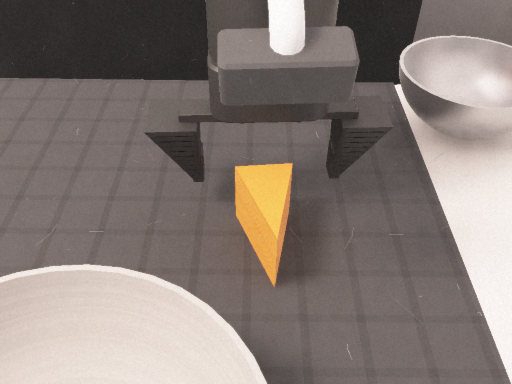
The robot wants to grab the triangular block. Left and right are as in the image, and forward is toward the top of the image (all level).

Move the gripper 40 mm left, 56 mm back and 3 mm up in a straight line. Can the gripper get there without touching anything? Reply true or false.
false
